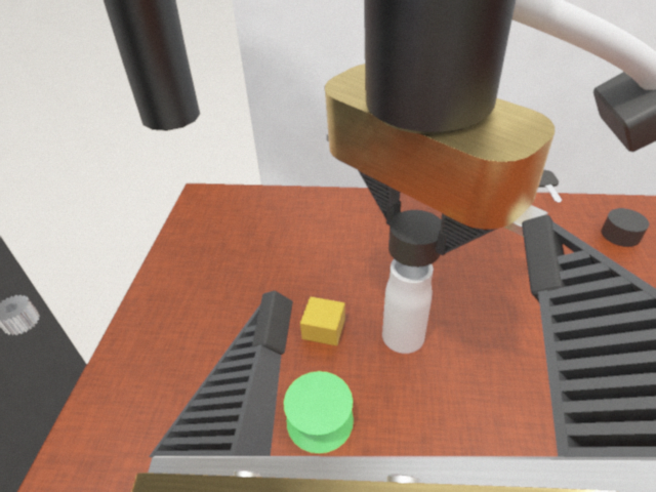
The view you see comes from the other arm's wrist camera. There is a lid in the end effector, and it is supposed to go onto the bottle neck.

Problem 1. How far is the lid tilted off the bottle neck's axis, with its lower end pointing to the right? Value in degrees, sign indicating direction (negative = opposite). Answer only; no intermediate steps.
0
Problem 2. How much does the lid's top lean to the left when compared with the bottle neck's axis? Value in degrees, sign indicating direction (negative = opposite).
0
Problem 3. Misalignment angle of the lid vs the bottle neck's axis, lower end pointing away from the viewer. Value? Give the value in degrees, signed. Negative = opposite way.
0
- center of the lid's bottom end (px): [414, 249]
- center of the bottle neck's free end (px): [411, 267]
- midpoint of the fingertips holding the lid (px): [417, 236]
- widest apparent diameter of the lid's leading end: 53 px
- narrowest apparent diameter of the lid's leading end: 35 px
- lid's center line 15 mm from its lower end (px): [416, 230]
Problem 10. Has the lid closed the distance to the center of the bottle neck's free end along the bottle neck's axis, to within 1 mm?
no
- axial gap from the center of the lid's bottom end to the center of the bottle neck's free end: 16 mm
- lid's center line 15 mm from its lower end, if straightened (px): [416, 230]
